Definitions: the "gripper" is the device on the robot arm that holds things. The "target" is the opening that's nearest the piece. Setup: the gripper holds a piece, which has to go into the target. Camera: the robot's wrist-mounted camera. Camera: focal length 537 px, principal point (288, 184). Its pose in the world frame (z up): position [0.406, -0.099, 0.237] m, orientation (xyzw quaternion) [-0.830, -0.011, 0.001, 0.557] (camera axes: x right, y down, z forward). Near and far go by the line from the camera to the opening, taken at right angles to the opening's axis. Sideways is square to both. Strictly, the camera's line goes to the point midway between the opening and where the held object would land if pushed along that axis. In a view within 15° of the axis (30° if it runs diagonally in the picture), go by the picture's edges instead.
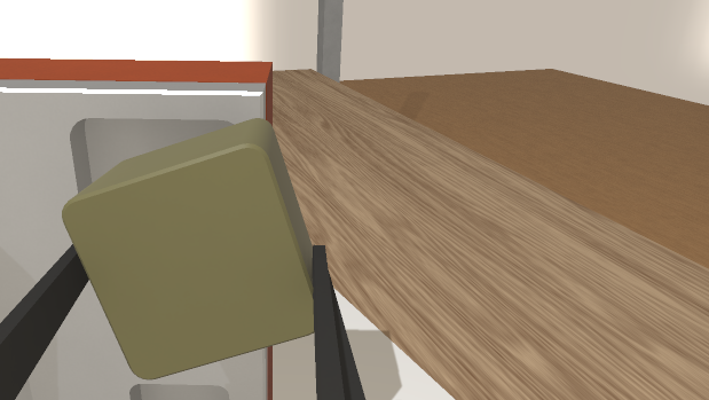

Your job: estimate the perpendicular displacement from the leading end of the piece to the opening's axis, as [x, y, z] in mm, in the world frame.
[-18.2, 0.0, -0.1]
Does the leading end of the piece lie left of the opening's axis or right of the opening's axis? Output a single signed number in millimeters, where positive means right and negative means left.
16.4
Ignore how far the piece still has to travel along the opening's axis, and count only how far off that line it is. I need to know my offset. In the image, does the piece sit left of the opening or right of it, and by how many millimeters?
Right of it, 16.4 mm
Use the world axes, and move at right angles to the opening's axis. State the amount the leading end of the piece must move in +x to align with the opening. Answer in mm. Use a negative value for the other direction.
-18.2
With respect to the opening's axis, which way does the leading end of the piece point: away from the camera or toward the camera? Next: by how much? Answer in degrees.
7 degrees away
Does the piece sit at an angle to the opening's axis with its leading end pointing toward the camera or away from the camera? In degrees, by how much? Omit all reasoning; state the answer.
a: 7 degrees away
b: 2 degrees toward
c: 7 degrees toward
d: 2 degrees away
a
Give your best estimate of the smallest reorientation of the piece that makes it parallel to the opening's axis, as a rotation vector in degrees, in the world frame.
[7, 0, -1]
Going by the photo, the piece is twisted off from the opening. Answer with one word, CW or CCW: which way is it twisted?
CCW
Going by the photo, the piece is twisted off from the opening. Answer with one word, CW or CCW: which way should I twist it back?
CW
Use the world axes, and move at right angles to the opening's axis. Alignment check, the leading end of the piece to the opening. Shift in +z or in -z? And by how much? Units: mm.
0.1 mm -z
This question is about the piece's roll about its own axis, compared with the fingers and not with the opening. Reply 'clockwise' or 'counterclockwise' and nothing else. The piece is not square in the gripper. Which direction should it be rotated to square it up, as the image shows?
clockwise
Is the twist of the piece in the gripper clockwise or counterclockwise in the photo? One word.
counterclockwise
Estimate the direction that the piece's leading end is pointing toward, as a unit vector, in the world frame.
[-0.02, 0.99, -0.12]
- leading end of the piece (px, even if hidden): (217, 215)
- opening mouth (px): (162, 200)
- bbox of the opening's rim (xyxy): [66, 117, 248, 274]
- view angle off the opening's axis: 28 degrees
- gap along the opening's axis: 9.7 mm
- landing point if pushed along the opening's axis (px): (221, 201)
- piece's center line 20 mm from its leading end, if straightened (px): (206, 249)
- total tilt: 7 degrees
